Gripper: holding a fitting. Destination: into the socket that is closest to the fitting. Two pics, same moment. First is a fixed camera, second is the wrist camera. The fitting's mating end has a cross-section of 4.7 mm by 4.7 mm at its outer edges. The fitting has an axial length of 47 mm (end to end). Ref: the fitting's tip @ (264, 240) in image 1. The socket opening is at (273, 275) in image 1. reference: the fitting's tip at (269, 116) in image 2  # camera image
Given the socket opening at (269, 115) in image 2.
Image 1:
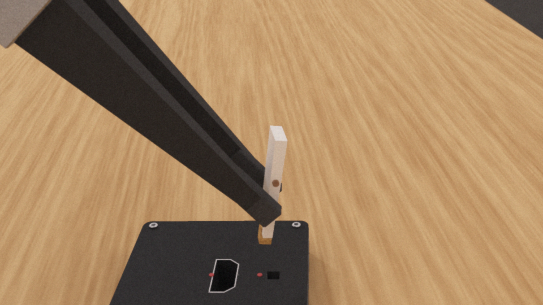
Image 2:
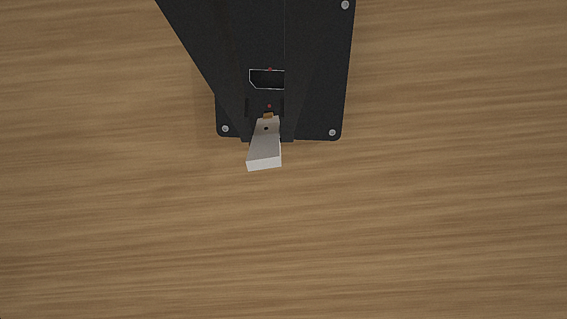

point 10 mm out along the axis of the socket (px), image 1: (272, 254)
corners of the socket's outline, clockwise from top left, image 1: (267, 271), (279, 271), (279, 279), (266, 279)
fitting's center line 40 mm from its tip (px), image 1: (276, 150)
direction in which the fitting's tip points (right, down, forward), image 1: [-0.12, 0.89, 0.43]
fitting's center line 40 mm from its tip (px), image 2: (264, 154)
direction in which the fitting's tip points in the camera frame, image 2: [0.00, -0.50, 0.86]
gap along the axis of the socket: 16.0 mm
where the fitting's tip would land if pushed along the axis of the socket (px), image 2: (270, 110)
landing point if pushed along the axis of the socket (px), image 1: (266, 274)
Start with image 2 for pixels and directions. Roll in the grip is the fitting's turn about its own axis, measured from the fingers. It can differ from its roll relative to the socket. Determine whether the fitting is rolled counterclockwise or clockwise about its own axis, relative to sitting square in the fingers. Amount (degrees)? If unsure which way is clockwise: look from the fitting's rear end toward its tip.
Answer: Can't tell exactly from this view: somewhere between 3.0° counterclockwise and 31.0° counterclockwise. I'd look again from closer, or from another side.
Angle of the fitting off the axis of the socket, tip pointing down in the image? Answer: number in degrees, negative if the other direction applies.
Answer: -9.1
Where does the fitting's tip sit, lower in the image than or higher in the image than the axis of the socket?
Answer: higher
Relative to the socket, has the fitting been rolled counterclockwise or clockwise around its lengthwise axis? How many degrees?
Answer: Unclear from this view: somewhere between 6.0° counterclockwise and 34.0° counterclockwise. A closer look or another angle would help.
